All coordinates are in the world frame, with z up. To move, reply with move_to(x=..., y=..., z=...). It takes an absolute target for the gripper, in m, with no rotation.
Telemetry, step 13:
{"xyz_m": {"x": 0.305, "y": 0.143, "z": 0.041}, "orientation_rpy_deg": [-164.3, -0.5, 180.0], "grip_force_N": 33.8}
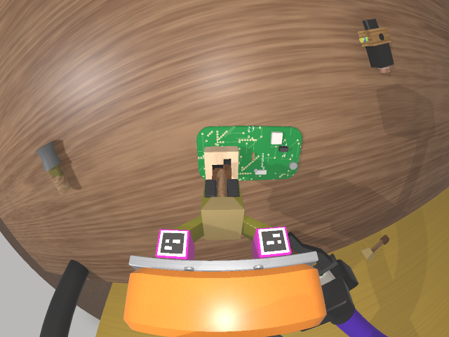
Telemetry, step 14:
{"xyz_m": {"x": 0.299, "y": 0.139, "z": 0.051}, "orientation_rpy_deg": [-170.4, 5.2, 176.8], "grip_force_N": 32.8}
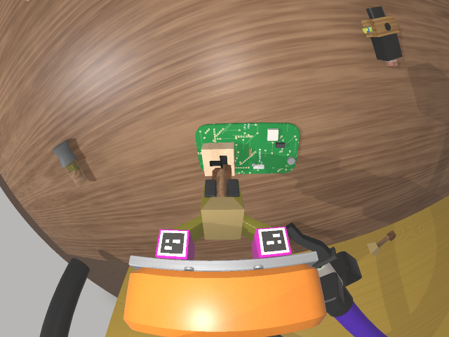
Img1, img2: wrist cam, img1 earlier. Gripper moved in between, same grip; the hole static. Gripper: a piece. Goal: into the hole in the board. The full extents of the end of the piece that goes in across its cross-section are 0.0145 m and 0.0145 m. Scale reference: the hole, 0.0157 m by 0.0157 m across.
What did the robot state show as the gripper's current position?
{"x": 0.299, "y": 0.139, "z": 0.051}
